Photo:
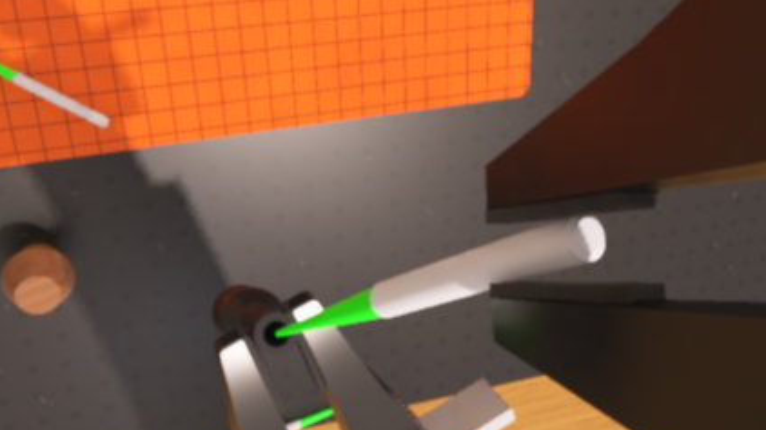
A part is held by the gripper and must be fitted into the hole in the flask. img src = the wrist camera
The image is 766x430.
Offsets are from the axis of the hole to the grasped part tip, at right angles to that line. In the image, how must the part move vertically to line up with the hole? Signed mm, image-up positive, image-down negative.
-0.8 mm

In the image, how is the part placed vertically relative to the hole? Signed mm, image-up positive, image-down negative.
+0.8 mm

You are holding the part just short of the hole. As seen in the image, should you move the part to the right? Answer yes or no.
Yes

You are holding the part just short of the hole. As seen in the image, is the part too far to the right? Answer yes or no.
No

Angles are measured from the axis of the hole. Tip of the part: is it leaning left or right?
Left.

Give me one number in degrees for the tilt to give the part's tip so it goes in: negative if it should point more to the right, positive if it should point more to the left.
-15°

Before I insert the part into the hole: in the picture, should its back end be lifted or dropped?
Dropped

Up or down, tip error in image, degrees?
Down 10°
